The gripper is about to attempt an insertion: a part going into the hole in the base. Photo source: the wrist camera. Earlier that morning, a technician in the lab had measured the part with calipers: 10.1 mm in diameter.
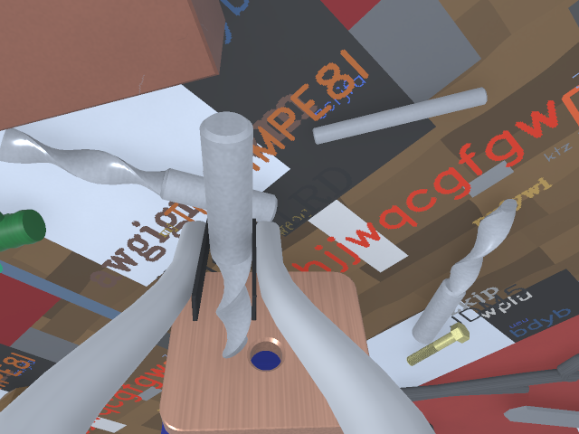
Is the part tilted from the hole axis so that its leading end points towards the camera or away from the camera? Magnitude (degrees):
Away, 1 deg
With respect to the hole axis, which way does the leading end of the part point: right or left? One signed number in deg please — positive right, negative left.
0
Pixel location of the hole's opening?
[266, 353]
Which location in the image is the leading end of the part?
[235, 346]
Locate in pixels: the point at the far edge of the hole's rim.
[265, 339]
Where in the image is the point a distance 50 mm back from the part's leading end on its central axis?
[230, 238]
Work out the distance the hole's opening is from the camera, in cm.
15.7 cm
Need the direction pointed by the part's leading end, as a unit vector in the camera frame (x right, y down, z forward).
[-0.06, 0.71, 0.70]
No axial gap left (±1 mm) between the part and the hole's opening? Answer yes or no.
No
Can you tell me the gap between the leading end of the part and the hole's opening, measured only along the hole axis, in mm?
4.6 mm
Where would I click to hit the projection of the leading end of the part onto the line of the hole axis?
[266, 346]
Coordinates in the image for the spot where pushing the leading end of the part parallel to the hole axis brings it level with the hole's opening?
[235, 354]
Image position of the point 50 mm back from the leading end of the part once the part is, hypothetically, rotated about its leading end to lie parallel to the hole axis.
[230, 234]
